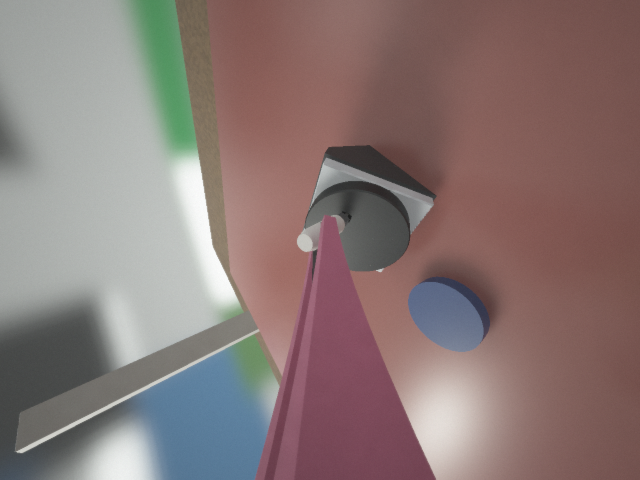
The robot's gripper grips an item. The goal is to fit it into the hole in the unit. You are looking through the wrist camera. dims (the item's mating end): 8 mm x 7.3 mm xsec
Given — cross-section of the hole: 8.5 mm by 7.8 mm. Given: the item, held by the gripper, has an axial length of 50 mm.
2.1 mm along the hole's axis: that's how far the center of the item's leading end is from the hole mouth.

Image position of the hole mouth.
x=345, y=217

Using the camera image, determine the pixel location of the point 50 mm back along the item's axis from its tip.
x=305, y=242

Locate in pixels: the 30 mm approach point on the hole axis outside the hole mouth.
x=337, y=245

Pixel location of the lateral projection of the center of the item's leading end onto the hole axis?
x=345, y=219

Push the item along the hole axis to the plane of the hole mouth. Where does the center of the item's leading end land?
x=344, y=217

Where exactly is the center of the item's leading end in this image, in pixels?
x=343, y=219

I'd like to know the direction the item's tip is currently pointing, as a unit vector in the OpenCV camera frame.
[0.49, -0.32, 0.81]

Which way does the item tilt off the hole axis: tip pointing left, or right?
right

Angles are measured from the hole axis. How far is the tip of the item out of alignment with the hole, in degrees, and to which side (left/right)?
18 degrees, right

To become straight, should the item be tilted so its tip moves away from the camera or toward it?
It should be tilted so its tip moves toward the camera.

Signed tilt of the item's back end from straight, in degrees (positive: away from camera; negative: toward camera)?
-16°
